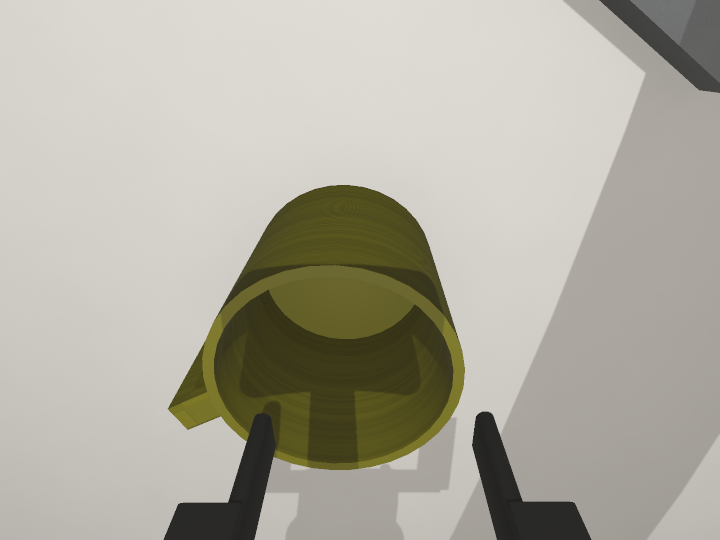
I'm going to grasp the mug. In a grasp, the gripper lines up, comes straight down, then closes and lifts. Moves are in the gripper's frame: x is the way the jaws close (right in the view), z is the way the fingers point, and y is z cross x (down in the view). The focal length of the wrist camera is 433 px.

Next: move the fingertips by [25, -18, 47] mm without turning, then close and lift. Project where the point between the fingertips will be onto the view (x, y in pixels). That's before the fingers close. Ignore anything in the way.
[432, 303]

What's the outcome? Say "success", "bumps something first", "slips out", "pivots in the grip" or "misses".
success

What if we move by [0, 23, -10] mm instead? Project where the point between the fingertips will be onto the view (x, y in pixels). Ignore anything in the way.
[374, 501]
